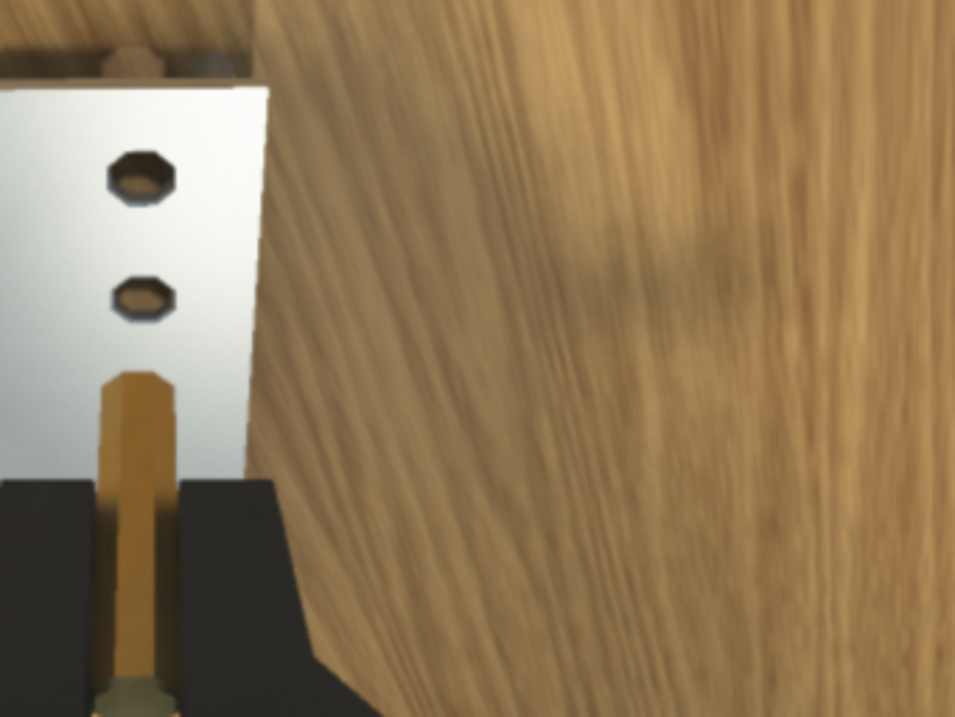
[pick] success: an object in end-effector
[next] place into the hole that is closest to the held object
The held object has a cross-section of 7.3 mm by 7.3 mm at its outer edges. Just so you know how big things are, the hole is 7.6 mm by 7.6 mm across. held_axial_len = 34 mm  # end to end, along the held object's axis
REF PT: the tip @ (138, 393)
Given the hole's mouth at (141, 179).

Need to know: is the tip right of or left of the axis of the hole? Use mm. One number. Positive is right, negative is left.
0.0
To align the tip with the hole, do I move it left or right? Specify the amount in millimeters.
0.0 mm
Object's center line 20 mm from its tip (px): (136, 562)
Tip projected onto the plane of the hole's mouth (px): (141, 179)
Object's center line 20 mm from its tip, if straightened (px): (136, 562)
